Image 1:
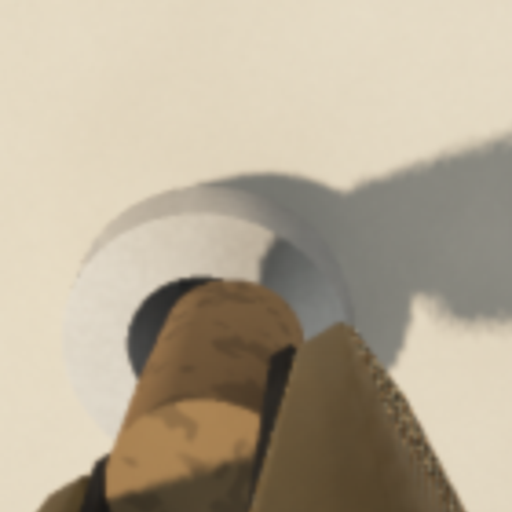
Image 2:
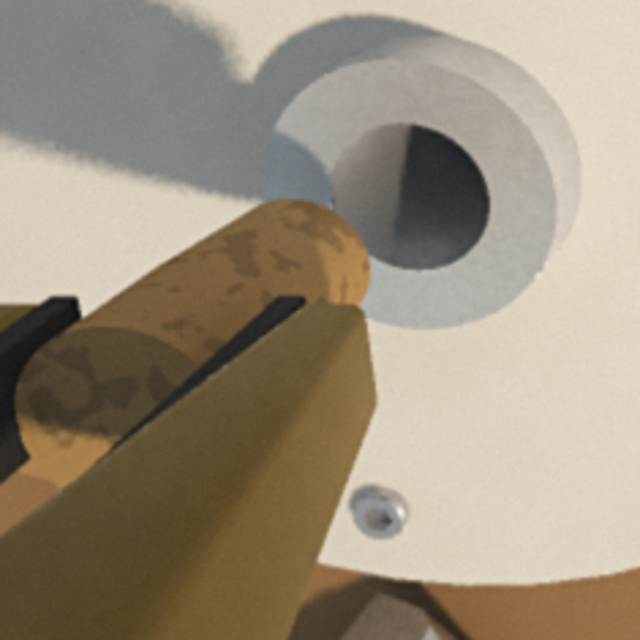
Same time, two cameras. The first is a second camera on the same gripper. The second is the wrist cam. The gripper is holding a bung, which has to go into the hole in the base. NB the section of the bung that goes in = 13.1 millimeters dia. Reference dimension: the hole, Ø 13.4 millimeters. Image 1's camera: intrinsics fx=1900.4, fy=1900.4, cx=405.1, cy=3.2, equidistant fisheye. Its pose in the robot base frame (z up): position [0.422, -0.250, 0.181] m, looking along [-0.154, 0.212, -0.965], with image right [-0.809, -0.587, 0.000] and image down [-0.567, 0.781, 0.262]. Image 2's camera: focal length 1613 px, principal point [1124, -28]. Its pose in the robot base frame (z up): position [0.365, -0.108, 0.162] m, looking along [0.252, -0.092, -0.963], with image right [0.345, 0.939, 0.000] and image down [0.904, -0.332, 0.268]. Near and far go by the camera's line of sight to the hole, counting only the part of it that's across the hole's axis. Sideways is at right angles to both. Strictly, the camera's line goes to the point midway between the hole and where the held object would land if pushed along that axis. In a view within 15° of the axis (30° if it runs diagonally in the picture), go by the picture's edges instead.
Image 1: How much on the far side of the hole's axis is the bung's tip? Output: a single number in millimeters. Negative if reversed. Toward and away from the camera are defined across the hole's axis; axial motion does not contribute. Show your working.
Image 1: tip at [234, 343], hole at [204, 348]
Image 2: tip at [299, 263], hole at [410, 197]
Let g be the gap along the axis, d the offset away from image 1's camera, and s the offset to the right in image 1
s ≈ 2.3 mm
In image 1 it looks -0.9 mm out along the axis: 0.44 g + 0.9 d - 0.01 s = -0.9
In image 2 it looks 9.1 mm out along the axis: 0.54 g - 0.84 d + 0.02 s = 9.1
Solving: g = 8.7 mm, d = -5.2 mm
Final answer: -5.2
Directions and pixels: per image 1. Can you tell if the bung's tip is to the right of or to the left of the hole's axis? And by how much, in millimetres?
right, 2.3 mm
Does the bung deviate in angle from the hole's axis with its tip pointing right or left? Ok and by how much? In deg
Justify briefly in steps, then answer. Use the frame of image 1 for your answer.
Tip at [234, 343]
20 mm back along its center line: [210, 465]
If it were straight, that would be at [210, 465]
The difference has a component of 0.0 px right
At about 14.3 px/mm, that's 0.0 / 14.3 = 0.0 mm
Its tail end leans asin(0.0 / 20) = 0° that way
Final answer: 0 degrees
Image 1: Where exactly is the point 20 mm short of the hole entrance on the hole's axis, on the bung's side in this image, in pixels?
[179, 462]
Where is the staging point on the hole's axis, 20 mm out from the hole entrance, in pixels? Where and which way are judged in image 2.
[292, 308]
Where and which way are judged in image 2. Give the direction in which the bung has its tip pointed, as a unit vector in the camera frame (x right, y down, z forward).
[0.00, -0.27, 0.96]
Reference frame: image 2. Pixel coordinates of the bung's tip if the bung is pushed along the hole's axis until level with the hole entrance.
[349, 218]
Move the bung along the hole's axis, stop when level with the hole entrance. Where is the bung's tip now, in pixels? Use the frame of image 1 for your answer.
[242, 299]
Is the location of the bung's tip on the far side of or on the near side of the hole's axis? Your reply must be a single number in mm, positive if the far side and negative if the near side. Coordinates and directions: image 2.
5.3
